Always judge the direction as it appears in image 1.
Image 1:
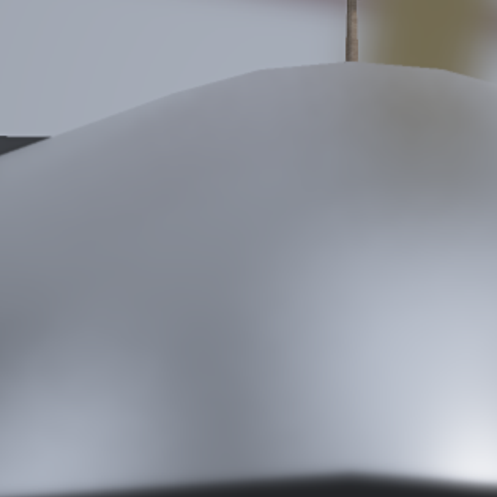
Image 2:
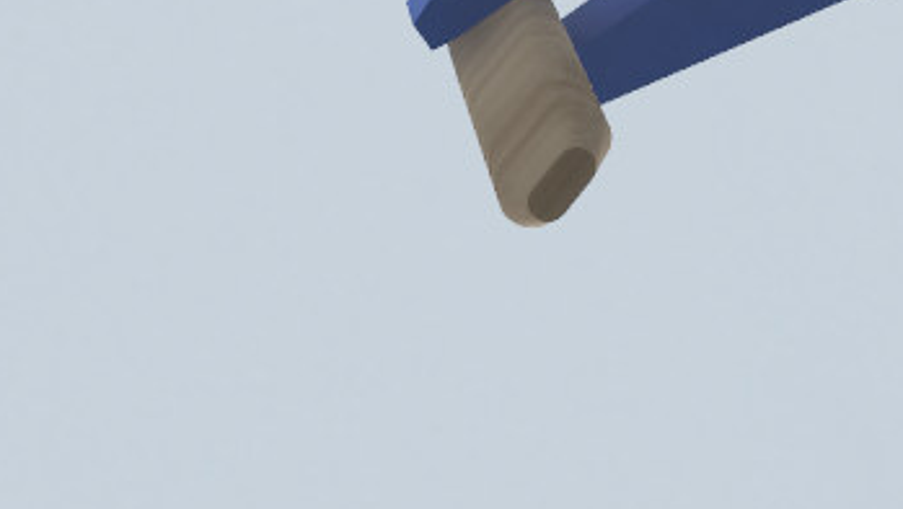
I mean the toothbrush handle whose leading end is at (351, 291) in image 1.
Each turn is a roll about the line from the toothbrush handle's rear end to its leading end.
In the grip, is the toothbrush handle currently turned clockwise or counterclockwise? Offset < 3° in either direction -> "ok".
clockwise
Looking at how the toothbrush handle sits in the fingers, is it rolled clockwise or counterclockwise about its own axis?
clockwise
